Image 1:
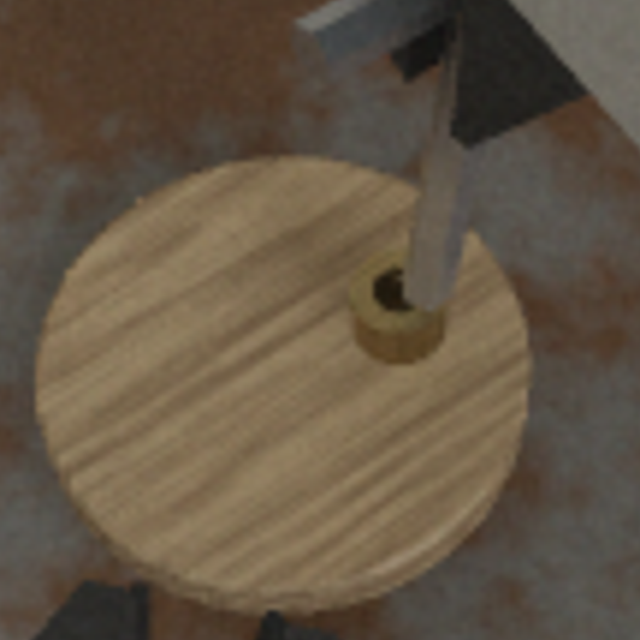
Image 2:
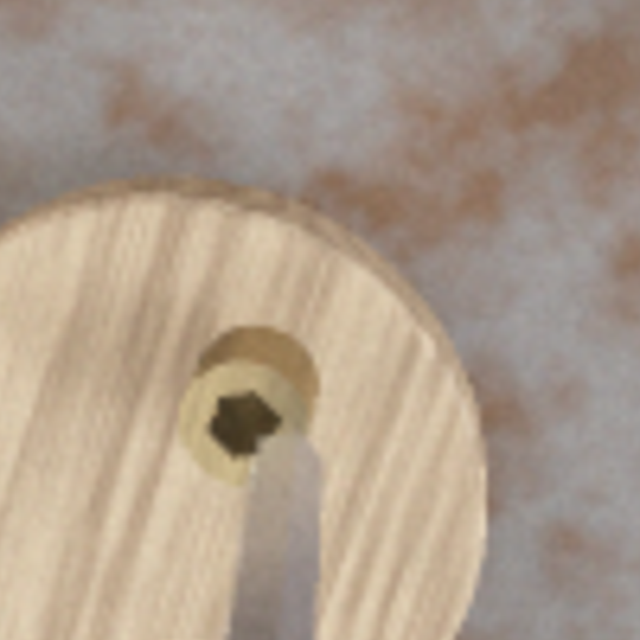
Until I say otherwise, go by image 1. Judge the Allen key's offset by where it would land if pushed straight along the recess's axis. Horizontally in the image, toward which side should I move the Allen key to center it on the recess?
The left.

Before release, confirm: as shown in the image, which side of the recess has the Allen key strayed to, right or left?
Right

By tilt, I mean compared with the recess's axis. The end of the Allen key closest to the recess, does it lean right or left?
It leans left.

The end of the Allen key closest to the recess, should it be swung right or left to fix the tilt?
It should be swung right.

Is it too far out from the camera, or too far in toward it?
Too far in toward the camera, 4.2 mm.
